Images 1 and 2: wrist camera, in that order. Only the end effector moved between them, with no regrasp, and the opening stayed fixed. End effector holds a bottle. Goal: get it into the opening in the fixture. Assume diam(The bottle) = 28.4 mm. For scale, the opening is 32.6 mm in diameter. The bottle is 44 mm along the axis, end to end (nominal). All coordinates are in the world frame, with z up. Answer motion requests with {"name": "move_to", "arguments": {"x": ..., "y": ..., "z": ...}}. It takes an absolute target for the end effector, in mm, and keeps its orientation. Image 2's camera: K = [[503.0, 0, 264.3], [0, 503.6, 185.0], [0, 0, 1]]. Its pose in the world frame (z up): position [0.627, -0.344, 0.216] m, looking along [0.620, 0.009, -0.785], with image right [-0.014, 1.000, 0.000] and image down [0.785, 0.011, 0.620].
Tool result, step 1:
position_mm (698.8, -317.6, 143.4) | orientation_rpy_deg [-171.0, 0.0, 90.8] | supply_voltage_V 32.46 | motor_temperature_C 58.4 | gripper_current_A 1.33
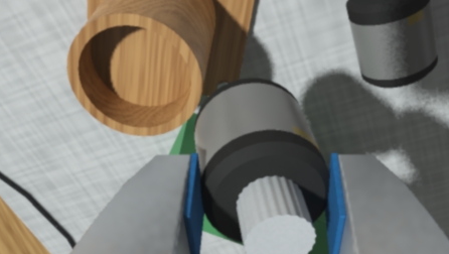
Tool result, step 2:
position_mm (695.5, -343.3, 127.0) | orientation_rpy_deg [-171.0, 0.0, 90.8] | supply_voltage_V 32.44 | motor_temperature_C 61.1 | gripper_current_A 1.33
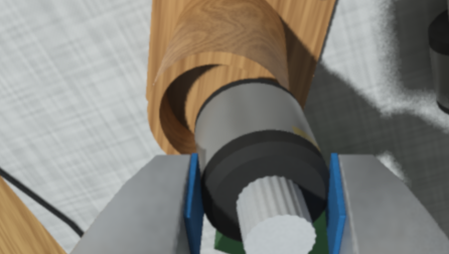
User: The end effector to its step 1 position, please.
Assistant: {"name": "move_to", "arguments": {"x": 698.8, "y": -317.6, "z": 143.4}}
